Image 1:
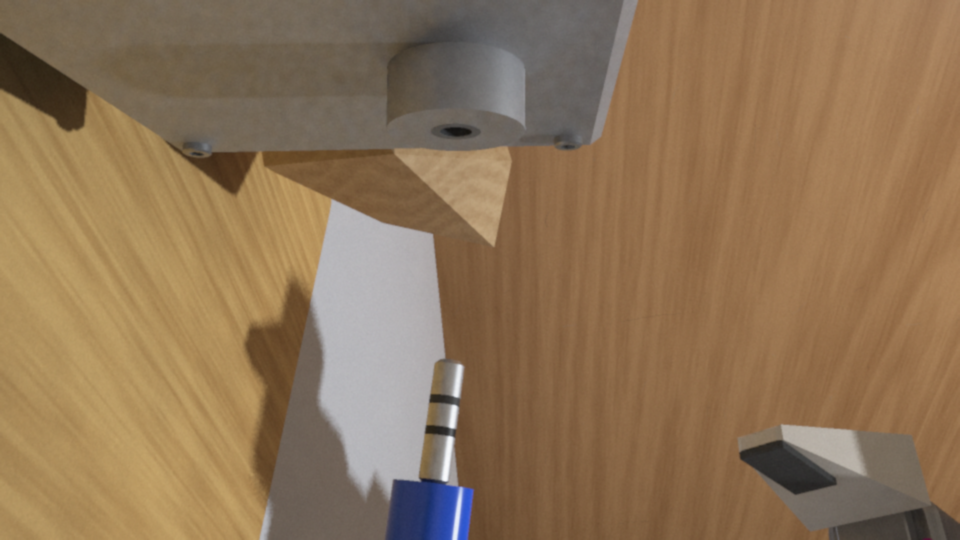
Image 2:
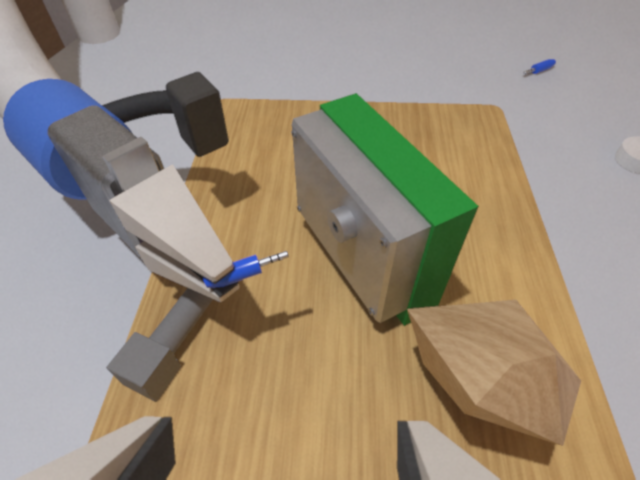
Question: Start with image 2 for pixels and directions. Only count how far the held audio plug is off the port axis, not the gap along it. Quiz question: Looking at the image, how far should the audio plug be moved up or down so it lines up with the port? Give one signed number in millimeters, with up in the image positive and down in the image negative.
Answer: +2.9 mm
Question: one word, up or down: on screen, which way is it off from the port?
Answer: down
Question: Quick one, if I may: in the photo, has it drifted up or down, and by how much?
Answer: Down, 2.9 mm
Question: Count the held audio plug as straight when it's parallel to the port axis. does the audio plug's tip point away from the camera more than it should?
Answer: no
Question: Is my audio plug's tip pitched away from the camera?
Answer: No.
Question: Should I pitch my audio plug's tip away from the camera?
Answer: Yes.
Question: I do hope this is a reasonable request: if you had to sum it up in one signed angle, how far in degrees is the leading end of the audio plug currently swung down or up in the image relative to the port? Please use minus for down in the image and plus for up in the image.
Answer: -4°
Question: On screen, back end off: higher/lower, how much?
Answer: Higher, 4°
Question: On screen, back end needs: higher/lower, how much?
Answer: Lower, 4°
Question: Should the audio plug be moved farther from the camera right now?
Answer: Yes
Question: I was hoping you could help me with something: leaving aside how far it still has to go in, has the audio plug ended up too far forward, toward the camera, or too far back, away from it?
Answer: forward
